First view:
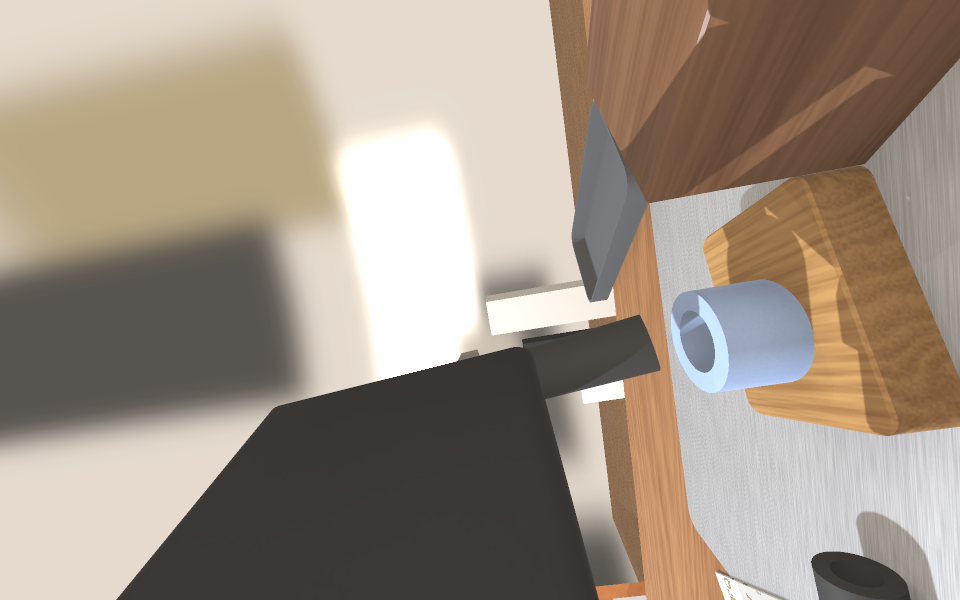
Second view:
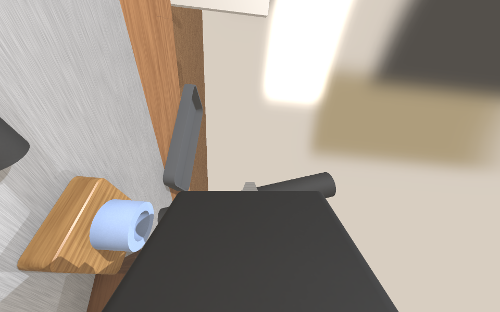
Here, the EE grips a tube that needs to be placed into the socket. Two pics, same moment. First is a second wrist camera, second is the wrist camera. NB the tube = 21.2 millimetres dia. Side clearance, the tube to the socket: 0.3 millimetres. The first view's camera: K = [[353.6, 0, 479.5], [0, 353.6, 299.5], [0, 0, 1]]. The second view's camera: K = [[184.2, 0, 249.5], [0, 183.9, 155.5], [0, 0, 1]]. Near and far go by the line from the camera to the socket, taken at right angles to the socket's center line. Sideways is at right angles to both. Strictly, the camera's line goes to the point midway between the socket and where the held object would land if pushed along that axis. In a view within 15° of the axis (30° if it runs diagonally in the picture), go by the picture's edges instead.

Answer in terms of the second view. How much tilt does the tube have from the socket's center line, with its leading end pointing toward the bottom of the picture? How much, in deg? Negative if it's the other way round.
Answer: 17
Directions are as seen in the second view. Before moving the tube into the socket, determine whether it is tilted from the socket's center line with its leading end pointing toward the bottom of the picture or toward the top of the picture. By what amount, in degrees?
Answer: down, 17 degrees
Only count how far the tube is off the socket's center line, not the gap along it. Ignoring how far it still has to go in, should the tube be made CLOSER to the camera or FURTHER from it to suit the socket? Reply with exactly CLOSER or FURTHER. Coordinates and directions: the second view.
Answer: CLOSER
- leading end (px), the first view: [649, 342]
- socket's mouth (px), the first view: [695, 341]
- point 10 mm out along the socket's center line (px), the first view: [666, 345]
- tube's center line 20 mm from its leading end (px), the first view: [594, 357]
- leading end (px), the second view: [163, 221]
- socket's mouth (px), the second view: [142, 225]
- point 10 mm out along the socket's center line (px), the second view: [155, 226]
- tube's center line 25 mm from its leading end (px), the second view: [195, 214]
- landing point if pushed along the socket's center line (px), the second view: [145, 220]
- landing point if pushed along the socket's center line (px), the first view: [688, 336]
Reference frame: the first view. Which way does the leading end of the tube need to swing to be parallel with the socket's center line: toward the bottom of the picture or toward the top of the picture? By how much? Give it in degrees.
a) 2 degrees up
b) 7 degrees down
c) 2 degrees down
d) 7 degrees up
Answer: b
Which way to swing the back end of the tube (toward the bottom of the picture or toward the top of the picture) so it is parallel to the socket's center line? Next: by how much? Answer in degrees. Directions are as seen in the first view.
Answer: up, 7 degrees
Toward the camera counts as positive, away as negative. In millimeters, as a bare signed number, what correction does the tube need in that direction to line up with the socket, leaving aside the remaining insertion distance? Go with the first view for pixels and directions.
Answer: 4.4
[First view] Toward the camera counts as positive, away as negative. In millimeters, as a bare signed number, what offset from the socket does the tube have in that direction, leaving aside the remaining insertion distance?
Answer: -4.4
